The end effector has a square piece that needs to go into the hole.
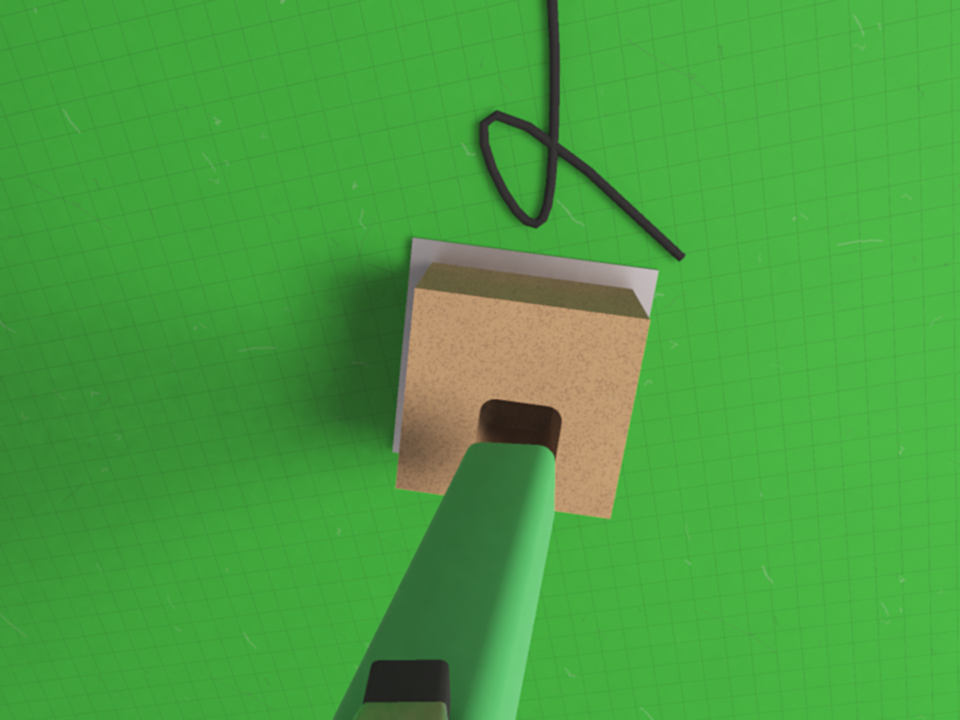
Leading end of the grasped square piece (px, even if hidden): [510, 483]
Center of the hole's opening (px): [516, 440]
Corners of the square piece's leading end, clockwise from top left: [469, 443], [551, 448], [550, 522], [472, 516]
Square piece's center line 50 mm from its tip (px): [477, 583]
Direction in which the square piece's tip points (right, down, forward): [0.19, -0.29, 0.94]
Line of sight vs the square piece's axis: 28°
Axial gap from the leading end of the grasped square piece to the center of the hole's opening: 29 mm
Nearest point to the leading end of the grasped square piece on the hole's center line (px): [515, 483]
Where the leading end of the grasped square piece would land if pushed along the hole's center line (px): [512, 440]
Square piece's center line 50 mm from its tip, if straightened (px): [504, 588]
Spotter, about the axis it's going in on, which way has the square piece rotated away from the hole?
Counterclockwise
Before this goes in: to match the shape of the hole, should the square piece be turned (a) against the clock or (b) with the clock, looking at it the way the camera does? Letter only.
b
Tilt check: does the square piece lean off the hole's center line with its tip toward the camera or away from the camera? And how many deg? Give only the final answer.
Away, 1°
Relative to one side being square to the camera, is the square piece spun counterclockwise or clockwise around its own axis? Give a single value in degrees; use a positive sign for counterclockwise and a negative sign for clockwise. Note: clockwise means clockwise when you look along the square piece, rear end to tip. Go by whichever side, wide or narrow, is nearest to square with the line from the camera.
17
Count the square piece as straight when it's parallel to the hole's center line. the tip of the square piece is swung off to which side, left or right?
right
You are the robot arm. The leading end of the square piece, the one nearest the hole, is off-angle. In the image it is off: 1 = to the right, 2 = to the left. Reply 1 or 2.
1
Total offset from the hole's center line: 1 mm
